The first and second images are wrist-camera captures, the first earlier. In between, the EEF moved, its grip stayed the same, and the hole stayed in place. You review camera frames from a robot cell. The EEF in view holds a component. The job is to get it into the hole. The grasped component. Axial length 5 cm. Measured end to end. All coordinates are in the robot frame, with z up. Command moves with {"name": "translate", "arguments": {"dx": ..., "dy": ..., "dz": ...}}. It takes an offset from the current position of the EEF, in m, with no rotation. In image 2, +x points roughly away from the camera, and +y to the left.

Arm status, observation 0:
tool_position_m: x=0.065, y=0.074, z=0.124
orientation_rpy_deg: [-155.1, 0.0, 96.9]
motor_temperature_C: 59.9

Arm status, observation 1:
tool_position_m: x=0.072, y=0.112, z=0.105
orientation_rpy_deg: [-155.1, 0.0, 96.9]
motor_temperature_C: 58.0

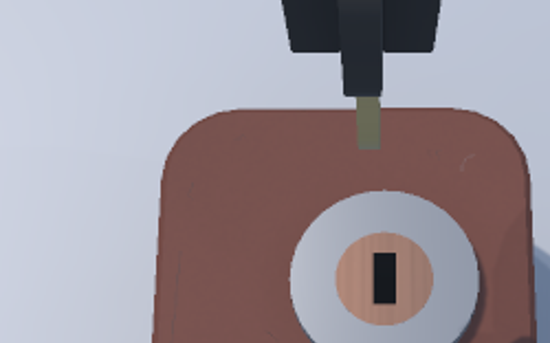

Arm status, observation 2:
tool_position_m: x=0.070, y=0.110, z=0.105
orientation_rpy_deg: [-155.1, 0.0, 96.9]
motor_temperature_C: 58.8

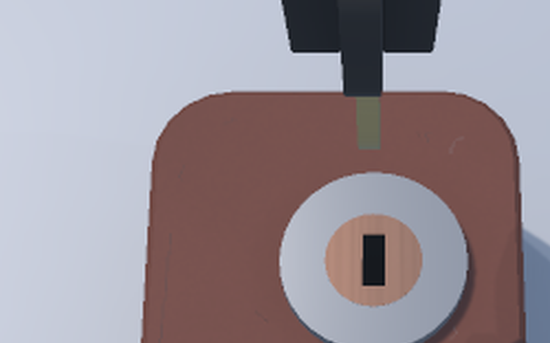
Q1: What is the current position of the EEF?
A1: x=0.070, y=0.110, z=0.105

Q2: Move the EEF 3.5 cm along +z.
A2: {"name": "translate", "arguments": {"dx": 0.000, "dy": 0.000, "dz": 0.035}}

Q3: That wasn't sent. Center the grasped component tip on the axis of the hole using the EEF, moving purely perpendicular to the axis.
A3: {"name": "translate", "arguments": {"dx": -0.002, "dy": 0.000, "dz": 0.000}}
